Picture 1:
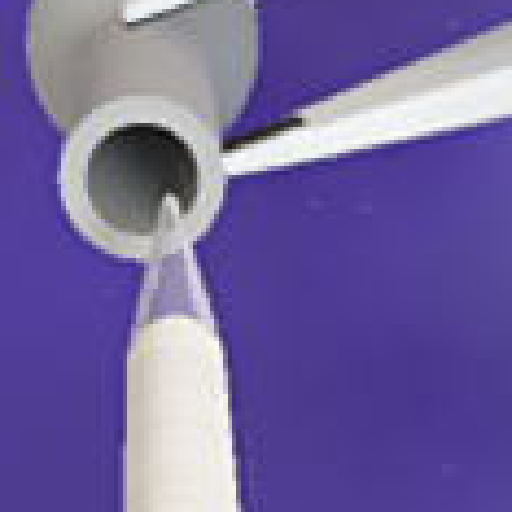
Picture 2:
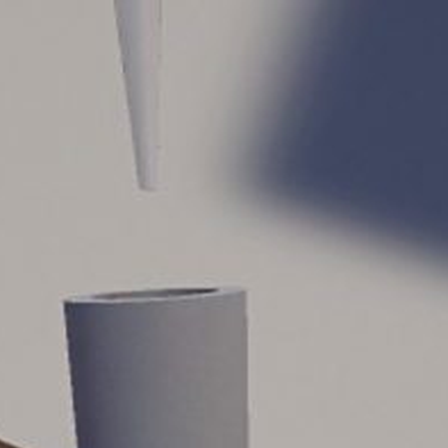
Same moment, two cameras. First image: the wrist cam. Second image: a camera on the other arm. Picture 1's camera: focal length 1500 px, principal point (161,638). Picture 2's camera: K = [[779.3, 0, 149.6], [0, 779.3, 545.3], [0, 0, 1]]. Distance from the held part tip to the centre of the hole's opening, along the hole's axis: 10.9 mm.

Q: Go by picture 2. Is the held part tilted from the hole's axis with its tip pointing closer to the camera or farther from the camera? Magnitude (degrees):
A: 0 degrees
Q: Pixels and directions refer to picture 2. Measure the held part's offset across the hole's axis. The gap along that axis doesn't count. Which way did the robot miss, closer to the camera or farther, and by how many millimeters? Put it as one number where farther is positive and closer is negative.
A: -3.5 mm
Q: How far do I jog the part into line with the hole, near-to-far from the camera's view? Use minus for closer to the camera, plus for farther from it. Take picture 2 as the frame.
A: +3.5 mm
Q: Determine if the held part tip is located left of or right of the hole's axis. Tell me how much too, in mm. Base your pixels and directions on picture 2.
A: 0.1 mm left
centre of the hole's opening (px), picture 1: (142,180)
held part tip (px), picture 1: (169,202)
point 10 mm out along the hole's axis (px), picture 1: (142,206)
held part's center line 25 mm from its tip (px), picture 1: (172,281)
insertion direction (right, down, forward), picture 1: [-0.01, -0.58, 0.82]
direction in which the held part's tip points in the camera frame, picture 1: [-0.01, -0.58, 0.82]
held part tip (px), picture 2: (147,189)
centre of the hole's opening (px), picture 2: (154,293)
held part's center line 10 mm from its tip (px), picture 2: (142,82)
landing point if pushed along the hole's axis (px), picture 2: (153,295)
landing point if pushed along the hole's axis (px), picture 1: (168,174)
